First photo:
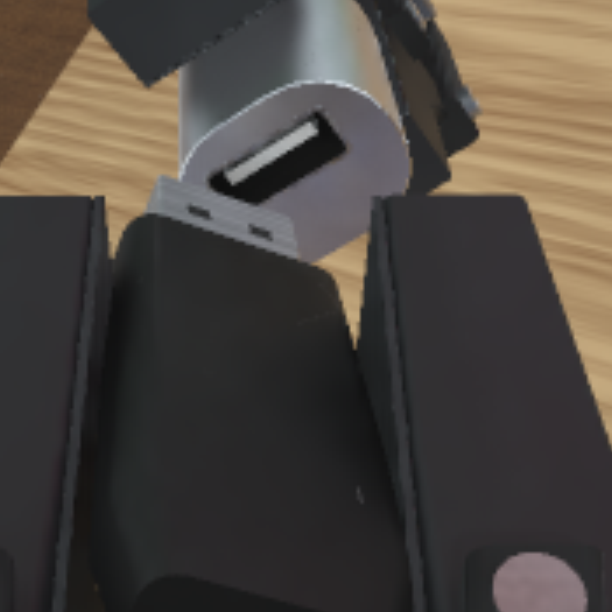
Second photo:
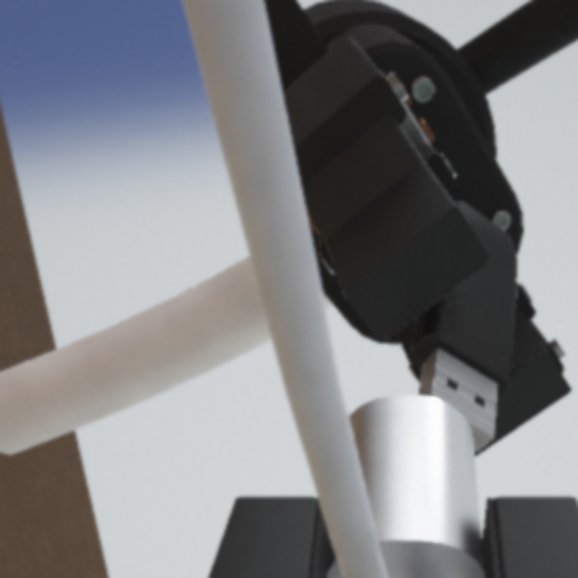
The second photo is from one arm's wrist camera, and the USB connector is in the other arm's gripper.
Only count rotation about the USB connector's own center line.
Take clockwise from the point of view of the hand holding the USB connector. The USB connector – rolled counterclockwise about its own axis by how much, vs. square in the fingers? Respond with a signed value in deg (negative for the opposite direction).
-21
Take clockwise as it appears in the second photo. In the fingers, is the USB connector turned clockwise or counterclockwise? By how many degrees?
Counterclockwise, 21°
